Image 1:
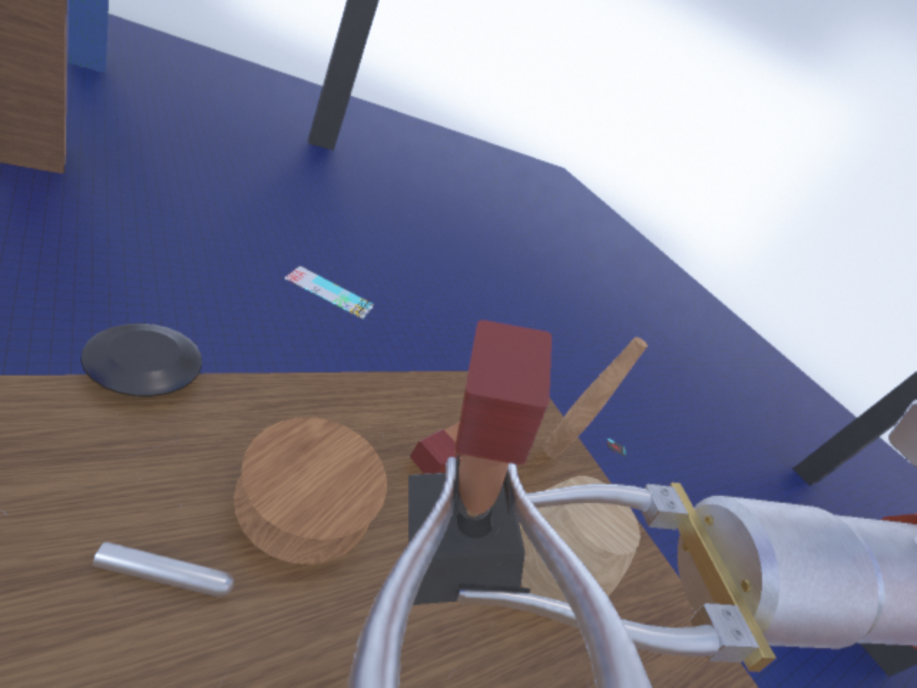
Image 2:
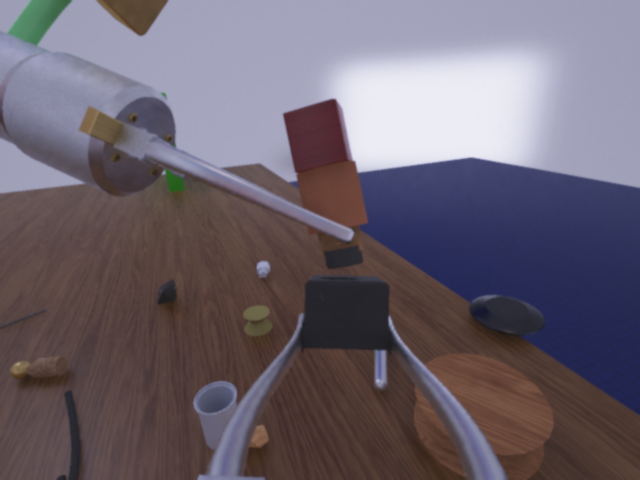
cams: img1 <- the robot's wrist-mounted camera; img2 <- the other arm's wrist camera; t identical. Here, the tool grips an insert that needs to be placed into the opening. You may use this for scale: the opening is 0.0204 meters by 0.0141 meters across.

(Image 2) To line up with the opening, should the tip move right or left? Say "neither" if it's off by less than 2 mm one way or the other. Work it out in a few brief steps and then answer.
Tip at (345, 265), opening at (338, 278)
Gap along the axis ≈ 7.1 mm
Pushed straight in, it lands at (345, 278)
Its miss has a component of 6.8 px right
Scale that way ≈ 1.89 px/mm
Offset = 6.8 / 1.89 = 3.6 mm
Final answer: left
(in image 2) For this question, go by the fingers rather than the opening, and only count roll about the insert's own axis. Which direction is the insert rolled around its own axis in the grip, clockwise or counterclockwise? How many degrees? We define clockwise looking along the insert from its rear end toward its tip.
8° clockwise
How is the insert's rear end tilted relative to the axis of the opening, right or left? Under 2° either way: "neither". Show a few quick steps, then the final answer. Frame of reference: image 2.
Tip at (345, 265)
50 mm back along its center line: (326, 172)
If it were straight, that would be at (346, 171)
The difference has a component of 20.4 px left
At about 1.89 px/mm, that's 20.4 / 1.89 = 10.8 mm
Its rear end leans asin(10.8 / 50) = 12° that way, so its tip points right
Final answer: left
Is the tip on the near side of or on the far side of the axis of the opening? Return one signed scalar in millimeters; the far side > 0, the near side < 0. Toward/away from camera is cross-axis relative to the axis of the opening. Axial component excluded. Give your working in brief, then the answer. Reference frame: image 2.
Image 2: tip at (345, 265), opening at (338, 278)
Image 1: tip at (474, 496), opening at (474, 515)
Let g be the gap along the axis, d the offset away from image 2's camera, and s the offset to the right in image 2
s ≈ 3.6 mm
In image 2 it looks 7.1 mm out along the axis: 1.0 g + 0.07 d = 7.1
In image 1 it looks -0.2 mm across the axis (right is positive): -1.0 d - 0.1 s = -0.2
Solving: g = 7.1 mm, d = -0.2 mm
Final answer: -0.2
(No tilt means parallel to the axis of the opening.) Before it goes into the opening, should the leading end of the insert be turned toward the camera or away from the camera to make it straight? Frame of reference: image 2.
toward
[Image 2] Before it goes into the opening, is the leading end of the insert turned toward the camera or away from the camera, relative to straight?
away
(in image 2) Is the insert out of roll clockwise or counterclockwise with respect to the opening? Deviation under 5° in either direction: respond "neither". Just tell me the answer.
clockwise
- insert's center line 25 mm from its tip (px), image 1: (483, 464)
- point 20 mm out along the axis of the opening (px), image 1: (475, 482)
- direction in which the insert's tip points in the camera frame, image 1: [-0.10, 0.68, 0.73]
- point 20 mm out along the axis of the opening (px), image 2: (338, 240)
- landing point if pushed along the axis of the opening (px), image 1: (474, 508)
